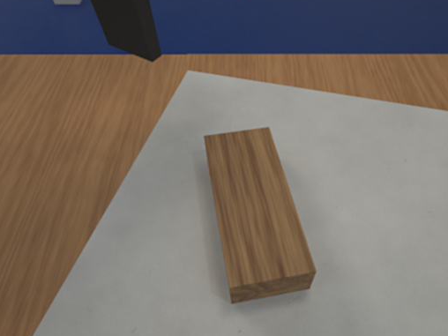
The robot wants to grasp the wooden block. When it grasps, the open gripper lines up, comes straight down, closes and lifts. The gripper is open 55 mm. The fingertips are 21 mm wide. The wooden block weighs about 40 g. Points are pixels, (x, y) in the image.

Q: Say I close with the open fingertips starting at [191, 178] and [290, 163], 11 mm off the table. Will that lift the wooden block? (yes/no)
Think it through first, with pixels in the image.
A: Way in: clear.
The fingers overlap it by 9 mm from their tips.
Width at the pads: 36 mm
Once gripped, the pads press on it head-on.
Weight: about 40 g
Center of mass: [252, 205], 23 mm horizontally from the middle of where it's gripped
The pads can hold that.
Answer: yes
